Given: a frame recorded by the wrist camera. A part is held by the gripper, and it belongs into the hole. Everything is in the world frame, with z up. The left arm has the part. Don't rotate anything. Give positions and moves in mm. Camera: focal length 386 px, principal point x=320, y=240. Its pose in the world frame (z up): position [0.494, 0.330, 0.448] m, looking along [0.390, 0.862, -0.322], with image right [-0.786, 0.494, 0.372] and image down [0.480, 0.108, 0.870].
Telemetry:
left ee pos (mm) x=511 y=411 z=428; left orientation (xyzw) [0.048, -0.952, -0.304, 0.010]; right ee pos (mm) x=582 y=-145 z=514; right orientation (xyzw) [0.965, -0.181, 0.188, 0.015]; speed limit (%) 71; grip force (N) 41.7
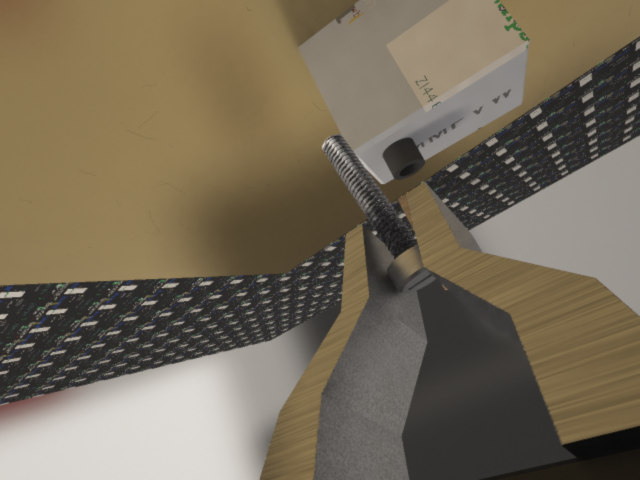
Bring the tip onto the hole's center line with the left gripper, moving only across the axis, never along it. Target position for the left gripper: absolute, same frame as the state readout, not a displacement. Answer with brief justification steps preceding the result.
Now at x=511 y=411 z=428
Move by x=-7 y=42 z=0
x: 511 - 7 = 504
y: 411 + 42 = 453
z: 428 + 0 = 428
Answer: x=504 y=453 z=428
